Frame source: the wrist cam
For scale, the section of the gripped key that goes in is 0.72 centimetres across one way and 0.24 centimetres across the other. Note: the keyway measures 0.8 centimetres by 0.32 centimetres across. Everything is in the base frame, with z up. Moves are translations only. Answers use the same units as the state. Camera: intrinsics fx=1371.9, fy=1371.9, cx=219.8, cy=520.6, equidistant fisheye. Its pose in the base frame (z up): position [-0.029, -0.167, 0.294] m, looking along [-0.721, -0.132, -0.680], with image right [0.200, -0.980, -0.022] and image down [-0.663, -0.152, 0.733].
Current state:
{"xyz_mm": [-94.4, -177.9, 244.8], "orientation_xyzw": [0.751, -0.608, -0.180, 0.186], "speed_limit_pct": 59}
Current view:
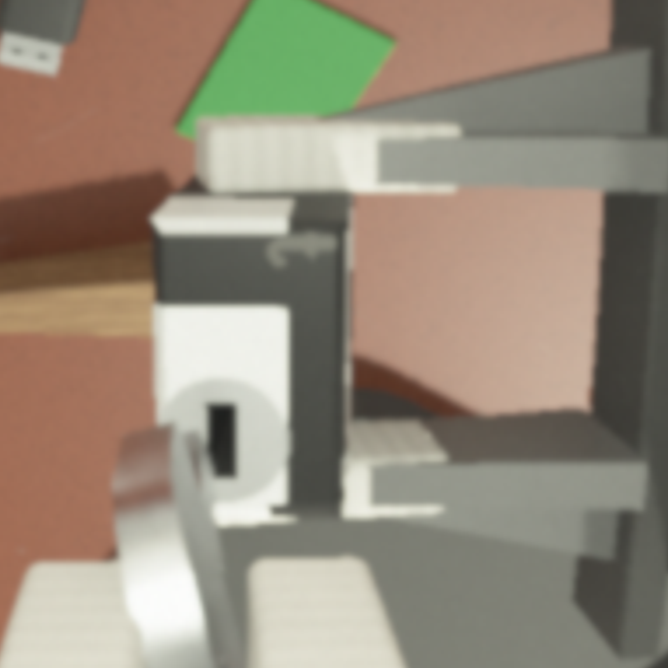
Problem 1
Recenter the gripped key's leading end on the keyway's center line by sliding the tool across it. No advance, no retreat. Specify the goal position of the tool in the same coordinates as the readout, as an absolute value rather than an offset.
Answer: [-94.1, -179.7, 245.0]
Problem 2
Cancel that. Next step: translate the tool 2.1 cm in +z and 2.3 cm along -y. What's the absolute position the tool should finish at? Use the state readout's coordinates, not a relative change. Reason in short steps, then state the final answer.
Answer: Now at [-94.4, -177.9, 244.8]
Move by [0.0, -23.0, 21.0]
x: -94.4 + 0.0 = -94.4
y: -177.9 - 23.0 = -200.9
z: 244.8 + 21.0 = 265.8
Answer: [-94.4, -200.9, 265.8]
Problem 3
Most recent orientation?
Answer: [0.751, -0.608, -0.180, 0.186]
